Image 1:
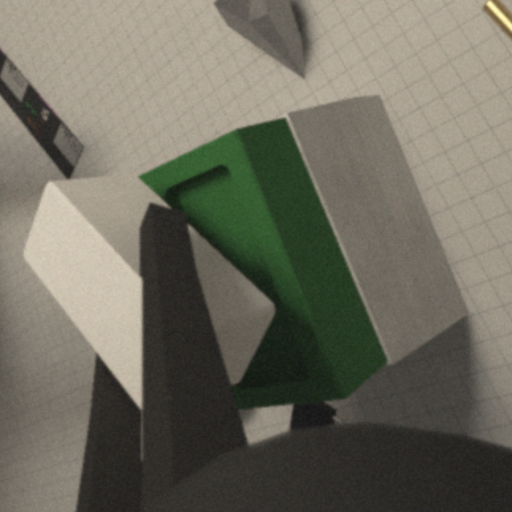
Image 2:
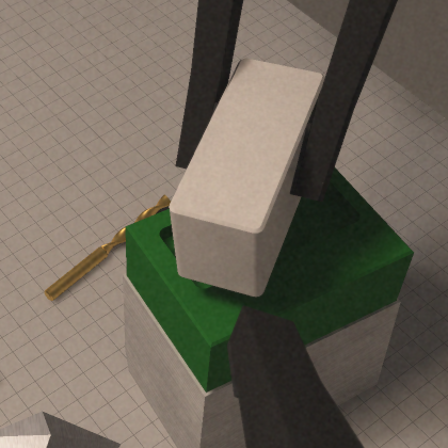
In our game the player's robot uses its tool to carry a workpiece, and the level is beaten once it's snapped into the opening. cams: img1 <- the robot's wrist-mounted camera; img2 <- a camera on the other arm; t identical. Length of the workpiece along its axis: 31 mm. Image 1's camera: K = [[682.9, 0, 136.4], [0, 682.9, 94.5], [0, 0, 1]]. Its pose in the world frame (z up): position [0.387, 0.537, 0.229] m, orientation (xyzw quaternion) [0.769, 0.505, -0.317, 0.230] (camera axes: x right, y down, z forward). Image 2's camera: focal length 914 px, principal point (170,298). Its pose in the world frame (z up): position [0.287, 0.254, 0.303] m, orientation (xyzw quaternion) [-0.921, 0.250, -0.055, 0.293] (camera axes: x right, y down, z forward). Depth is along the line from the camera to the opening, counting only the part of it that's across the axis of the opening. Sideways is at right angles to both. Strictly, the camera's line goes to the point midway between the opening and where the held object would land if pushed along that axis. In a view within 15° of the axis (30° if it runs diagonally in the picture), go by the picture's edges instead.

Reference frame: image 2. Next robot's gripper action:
Tilt the workpiece's rear end 5 degrees right and 5 degrees away from the camera, pivoting on its leading end. Twist it 39 degrees clockwise, as seen from its rear end. Shift the workpiece 0.36 cm right and 0.72 cm away from the camera. Then guide it straight in.

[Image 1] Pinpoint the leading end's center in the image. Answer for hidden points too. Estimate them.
(181,269)

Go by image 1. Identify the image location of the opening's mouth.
(231,277)

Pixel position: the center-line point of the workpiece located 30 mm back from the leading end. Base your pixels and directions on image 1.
(96,290)

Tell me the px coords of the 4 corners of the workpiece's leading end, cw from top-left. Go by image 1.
(133,174), (276,307), (238,381), (108,240)

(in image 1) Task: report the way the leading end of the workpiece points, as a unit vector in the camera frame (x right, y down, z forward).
[0.74, 0.01, 0.68]

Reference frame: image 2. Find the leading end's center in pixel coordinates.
(251,209)

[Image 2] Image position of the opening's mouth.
(260,224)

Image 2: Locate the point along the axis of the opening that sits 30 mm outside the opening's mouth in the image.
(271,155)

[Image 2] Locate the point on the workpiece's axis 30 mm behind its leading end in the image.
(250,140)

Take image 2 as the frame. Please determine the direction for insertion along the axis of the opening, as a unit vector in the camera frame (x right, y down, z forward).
[-0.02, 0.60, 0.80]

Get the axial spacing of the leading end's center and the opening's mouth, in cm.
1.43 cm

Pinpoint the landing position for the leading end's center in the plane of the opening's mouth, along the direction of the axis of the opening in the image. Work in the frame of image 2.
(247,240)

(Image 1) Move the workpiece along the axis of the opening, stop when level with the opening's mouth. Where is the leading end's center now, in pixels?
(213,255)
